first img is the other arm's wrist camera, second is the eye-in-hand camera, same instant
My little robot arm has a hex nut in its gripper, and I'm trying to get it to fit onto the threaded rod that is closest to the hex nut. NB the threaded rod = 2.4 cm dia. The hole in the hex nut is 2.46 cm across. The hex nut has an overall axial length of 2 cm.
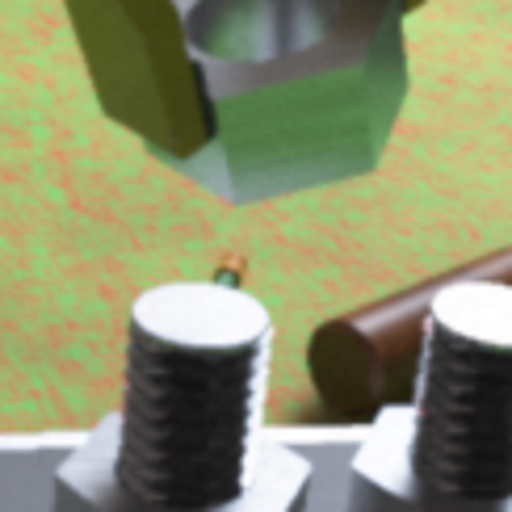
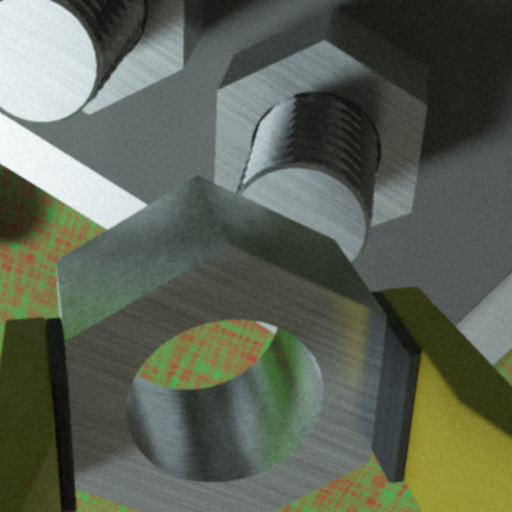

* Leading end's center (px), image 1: [278, 121]
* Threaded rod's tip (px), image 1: [200, 313]
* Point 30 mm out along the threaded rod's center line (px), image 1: [216, 144]
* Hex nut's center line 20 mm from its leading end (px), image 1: [261, 17]
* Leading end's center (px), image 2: [195, 318]
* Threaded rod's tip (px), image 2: [298, 226]
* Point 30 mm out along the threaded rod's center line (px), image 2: [275, 328]
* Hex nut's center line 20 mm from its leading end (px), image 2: [224, 402]
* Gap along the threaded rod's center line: 33 mm
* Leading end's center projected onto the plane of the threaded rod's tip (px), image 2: [232, 209]
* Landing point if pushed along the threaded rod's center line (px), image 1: [258, 303]

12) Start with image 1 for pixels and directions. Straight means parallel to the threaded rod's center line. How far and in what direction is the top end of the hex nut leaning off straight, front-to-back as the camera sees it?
17° toward the camera

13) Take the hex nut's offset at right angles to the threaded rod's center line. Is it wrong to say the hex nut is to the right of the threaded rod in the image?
No

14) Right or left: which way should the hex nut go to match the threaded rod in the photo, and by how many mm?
Left, 10 mm

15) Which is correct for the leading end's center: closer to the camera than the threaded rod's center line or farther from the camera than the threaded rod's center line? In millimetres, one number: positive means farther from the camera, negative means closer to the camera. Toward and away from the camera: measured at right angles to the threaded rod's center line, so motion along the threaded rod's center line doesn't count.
6

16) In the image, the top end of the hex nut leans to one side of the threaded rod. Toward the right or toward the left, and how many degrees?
Toward the left, 13°

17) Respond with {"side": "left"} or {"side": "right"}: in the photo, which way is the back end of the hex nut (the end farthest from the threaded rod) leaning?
{"side": "left"}

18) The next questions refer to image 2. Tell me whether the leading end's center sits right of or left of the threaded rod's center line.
Left
